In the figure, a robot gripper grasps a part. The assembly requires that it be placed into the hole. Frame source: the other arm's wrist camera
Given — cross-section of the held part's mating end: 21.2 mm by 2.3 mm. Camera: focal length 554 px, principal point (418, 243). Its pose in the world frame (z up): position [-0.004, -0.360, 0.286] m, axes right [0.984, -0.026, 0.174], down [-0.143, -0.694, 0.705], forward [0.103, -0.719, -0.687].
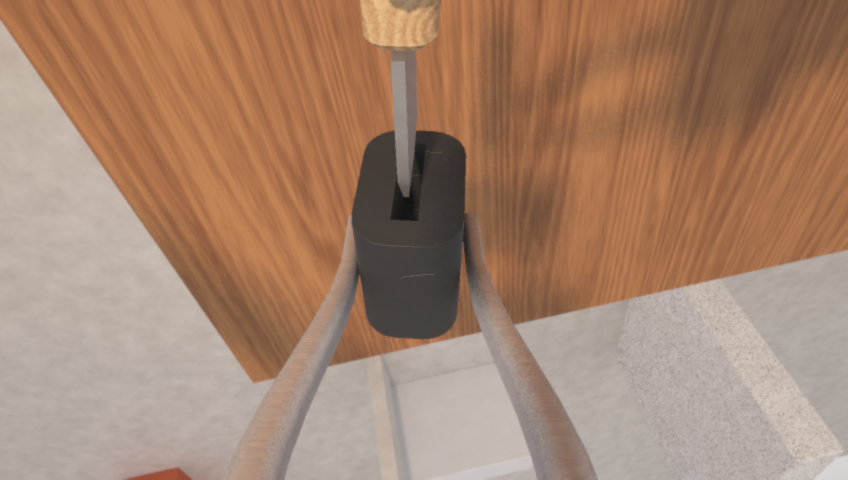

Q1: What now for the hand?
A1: It's lined up and straight, so slide it straight in.
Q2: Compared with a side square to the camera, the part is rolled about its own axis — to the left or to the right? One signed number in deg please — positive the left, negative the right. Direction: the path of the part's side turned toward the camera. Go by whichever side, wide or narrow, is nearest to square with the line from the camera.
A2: 6
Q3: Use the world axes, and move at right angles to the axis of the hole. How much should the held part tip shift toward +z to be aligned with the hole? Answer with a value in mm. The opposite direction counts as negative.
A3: 0
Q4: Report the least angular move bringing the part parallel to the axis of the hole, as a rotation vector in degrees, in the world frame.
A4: [0, 0, 0]
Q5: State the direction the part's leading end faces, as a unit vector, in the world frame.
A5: [0.00, -1.00, -0.08]
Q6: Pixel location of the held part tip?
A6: (409, 174)
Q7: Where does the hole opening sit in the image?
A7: (409, 179)
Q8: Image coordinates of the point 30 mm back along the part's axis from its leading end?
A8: (404, 51)
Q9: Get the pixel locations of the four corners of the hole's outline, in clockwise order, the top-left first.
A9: (401, 142), (425, 143), (418, 221), (390, 219)
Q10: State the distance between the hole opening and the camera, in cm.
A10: 12.4 cm
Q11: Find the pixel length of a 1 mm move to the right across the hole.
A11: 4.5
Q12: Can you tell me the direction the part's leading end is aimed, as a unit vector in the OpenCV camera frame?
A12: [0.01, 0.64, 0.77]
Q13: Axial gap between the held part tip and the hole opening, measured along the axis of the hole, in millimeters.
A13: 1 mm
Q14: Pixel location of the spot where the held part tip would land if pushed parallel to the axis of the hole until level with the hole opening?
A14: (409, 179)
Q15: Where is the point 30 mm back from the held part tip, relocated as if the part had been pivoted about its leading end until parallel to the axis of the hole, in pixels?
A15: (404, 51)
